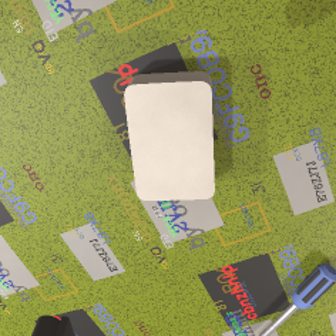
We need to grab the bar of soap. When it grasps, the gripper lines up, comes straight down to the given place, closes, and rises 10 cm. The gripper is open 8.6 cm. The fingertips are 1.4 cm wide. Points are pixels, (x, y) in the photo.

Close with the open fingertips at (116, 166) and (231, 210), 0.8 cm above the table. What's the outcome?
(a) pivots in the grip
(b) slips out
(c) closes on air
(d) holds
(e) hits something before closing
b
